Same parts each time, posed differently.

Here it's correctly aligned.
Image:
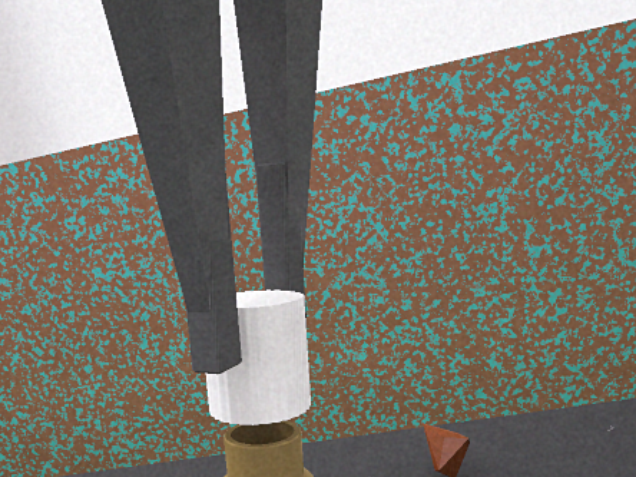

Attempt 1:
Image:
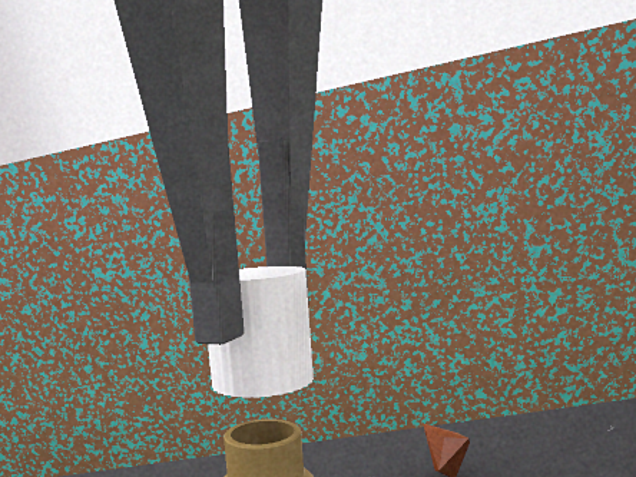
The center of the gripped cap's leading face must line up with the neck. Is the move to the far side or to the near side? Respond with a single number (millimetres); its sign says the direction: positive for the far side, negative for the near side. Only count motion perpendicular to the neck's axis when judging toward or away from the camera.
-2
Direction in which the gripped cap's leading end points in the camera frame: [0.08, 0.98, 0.18]

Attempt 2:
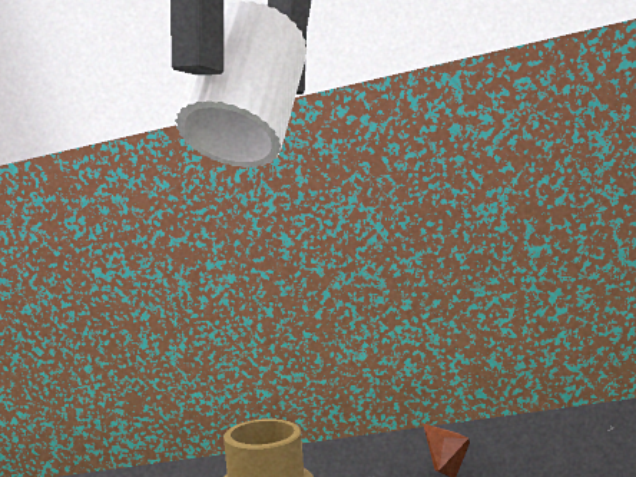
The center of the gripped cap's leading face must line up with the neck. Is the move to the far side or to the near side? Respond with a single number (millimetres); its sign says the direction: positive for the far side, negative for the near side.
-1
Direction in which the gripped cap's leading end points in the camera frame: [-0.24, 0.93, -0.29]

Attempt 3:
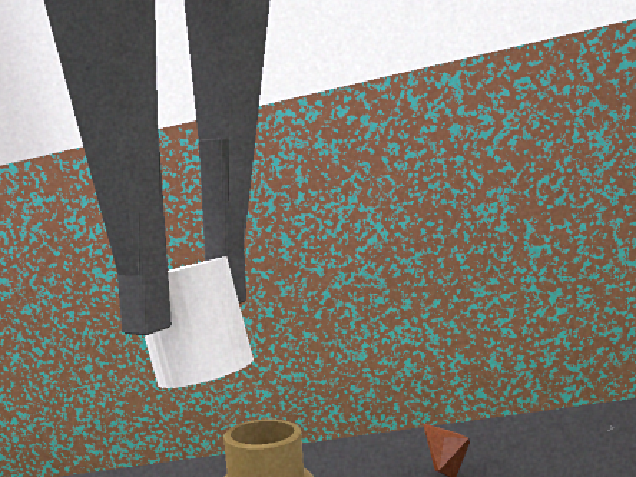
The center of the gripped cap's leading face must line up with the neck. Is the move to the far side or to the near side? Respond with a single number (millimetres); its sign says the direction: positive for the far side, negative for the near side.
-8
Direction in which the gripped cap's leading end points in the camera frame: [0.25, 0.96, 0.13]

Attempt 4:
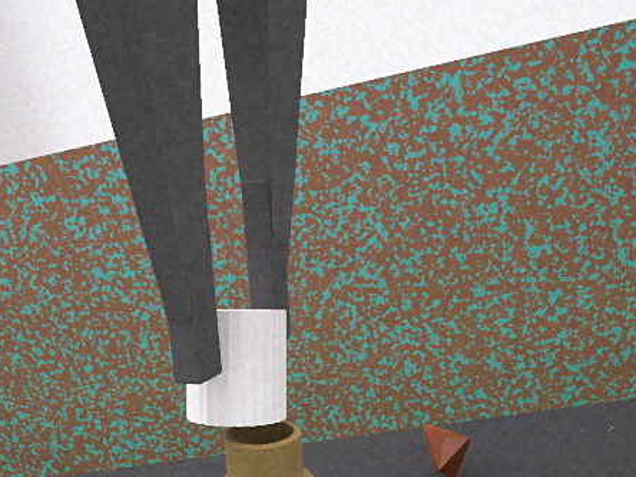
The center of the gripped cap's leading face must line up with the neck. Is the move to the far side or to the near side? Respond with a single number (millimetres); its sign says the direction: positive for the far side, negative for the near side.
-3
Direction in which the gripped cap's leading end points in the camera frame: [0.00, 1.00, 0.03]

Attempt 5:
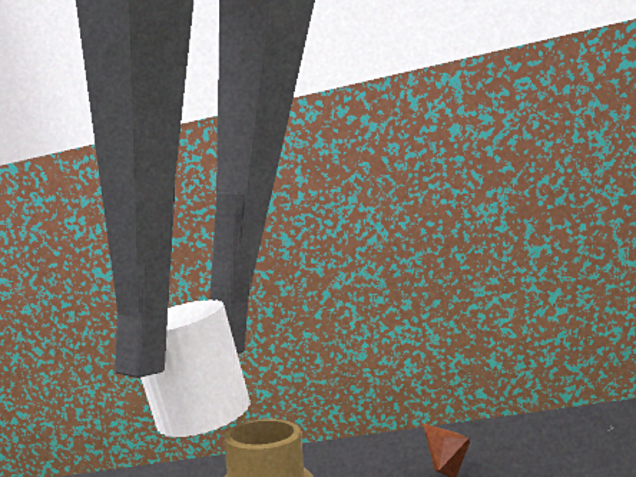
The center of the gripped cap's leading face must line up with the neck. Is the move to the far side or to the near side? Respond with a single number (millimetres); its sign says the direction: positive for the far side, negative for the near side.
-9
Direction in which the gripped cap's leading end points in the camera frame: [0.24, 0.94, 0.25]
